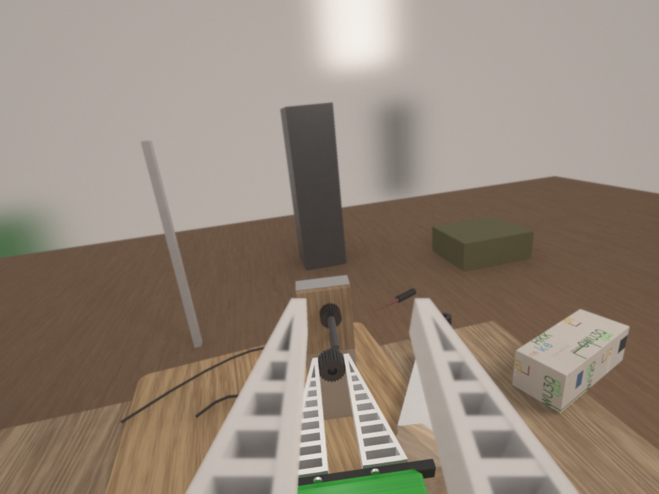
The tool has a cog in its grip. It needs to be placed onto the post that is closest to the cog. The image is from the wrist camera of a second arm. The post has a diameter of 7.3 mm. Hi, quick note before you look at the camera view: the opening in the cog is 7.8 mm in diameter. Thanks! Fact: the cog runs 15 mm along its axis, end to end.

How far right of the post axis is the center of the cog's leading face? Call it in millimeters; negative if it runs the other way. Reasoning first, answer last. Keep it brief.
Leading end at (330, 359), post at (335, 347)
Gap along the axis ≈ 14.7 mm
Pushed straight on, it lands at (329, 348)
Its miss has a component of 6.7 px left
Scale that way ≈ 1.15 px/mm
Offset = 6.7 / 1.15 = 5.8 mm
So: -5.8

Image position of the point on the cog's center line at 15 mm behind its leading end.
(332, 370)

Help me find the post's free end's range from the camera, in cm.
32.9 cm

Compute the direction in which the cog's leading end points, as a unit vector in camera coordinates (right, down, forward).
[-0.10, -0.33, 0.94]

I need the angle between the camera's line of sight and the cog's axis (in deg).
37°

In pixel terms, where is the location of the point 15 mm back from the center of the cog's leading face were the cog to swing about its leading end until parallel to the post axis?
(332, 371)

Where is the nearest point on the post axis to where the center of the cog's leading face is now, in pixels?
(337, 358)
